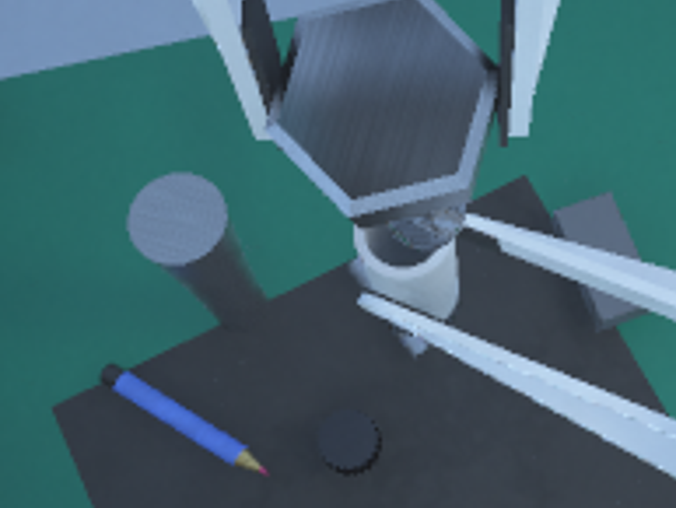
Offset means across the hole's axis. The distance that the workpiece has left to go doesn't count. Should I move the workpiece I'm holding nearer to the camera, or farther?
I should move it farther.

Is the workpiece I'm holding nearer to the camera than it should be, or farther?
It's nearer than it should be.

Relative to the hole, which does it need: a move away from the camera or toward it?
away

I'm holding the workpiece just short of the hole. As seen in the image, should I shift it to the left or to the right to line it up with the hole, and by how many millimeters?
To the left, 6.7 mm

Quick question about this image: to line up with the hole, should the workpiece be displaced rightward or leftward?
It should be displaced leftward.

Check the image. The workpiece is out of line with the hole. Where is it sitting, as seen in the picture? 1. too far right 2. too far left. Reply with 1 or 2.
1

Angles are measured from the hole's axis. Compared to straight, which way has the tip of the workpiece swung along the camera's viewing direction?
Away from the camera

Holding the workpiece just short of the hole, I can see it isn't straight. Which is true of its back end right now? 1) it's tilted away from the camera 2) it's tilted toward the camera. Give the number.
2

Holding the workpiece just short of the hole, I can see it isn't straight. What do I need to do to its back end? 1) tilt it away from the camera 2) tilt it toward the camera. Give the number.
1

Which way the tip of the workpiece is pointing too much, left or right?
It points too much to the right.

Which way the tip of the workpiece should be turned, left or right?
It should be turned to the left.
